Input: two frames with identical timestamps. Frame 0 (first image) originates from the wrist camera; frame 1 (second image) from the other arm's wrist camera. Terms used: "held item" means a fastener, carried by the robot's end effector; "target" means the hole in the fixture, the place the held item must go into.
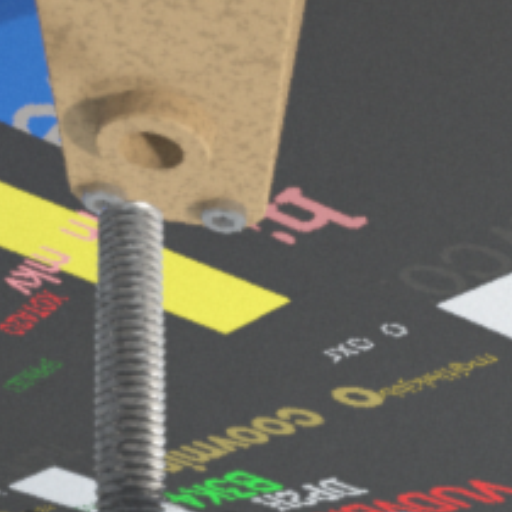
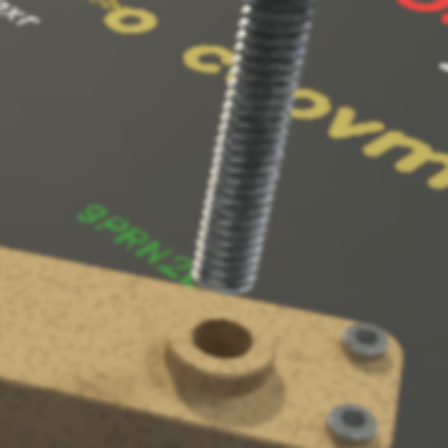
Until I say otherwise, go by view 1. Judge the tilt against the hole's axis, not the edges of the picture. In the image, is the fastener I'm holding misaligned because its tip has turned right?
No
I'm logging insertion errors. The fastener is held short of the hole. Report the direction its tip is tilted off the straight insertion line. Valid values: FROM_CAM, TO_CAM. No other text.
FROM_CAM
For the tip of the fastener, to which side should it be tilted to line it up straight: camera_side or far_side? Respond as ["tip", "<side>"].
["tip", "camera_side"]
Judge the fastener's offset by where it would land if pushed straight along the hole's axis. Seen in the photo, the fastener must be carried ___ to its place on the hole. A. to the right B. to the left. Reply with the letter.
A
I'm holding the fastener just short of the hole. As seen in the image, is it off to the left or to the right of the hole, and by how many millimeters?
To the left, 1 mm
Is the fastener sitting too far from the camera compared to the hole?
No
